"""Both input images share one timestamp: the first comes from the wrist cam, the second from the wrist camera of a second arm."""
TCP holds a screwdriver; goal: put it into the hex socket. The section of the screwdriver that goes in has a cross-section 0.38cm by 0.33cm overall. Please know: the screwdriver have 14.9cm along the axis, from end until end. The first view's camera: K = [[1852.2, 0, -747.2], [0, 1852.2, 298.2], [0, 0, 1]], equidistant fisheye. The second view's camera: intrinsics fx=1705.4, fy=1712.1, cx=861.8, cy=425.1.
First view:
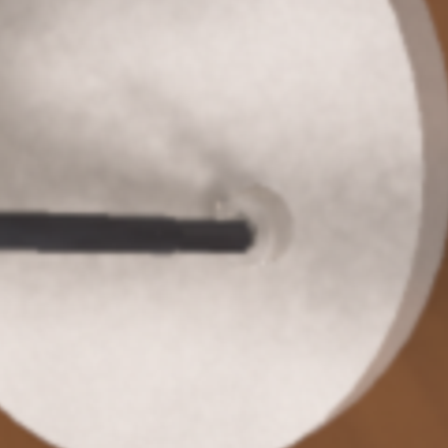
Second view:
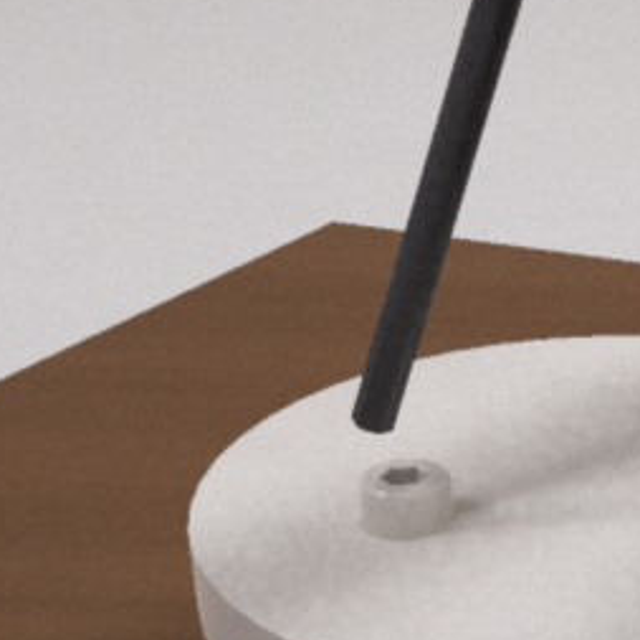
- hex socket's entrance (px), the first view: (240, 232)
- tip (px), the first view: (241, 237)
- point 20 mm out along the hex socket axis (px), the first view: (134, 275)
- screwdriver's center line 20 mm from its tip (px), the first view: (92, 233)
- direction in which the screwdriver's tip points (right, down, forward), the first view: [0.97, 0.00, 0.24]
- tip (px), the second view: (371, 426)
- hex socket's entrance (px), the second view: (404, 474)
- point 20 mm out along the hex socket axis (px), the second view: (389, 258)
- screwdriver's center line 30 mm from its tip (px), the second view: (470, 91)
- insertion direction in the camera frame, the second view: [-0.04, 0.92, 0.39]
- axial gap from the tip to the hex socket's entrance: 6.3 mm
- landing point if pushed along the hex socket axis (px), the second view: (376, 493)
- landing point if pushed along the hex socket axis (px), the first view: (272, 224)
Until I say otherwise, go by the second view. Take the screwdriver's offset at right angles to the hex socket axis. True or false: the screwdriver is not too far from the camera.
True
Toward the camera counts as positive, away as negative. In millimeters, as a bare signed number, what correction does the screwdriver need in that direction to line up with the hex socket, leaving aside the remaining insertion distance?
-3.4
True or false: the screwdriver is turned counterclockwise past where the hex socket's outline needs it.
False
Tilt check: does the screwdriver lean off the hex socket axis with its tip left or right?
left
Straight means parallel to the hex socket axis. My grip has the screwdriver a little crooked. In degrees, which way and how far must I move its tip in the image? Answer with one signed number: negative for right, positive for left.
-19°
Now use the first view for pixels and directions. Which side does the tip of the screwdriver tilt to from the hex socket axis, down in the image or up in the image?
down
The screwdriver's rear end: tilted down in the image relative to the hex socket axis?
no
